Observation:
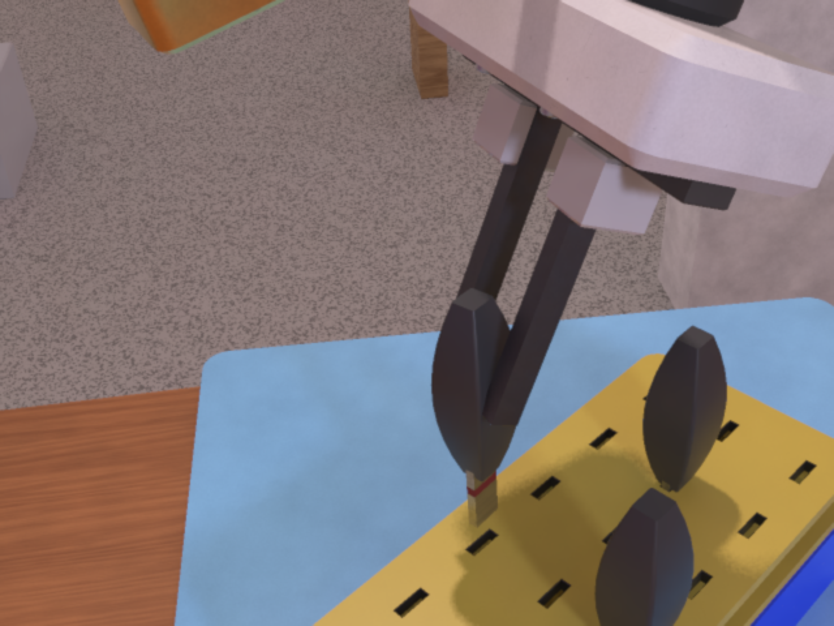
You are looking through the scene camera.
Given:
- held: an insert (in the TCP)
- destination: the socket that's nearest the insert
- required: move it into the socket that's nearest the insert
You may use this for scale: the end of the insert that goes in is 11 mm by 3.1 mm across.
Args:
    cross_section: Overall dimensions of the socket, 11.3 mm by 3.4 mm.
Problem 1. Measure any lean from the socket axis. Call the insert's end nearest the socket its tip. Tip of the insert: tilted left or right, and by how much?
Right by 2°
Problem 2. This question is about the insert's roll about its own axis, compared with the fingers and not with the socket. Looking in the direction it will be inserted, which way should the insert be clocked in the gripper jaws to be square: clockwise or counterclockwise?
Clockwise
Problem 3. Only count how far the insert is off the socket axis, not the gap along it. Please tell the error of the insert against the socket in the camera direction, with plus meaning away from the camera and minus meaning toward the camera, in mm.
+1.3 mm
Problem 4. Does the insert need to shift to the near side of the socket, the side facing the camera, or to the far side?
near
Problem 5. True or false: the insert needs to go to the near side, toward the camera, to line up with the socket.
True
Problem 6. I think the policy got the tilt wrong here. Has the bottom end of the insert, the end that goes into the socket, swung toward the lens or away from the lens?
toward
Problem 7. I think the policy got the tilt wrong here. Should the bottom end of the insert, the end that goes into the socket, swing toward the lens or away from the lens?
away
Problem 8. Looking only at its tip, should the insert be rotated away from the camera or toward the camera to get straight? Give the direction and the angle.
Away from the camera, 3°
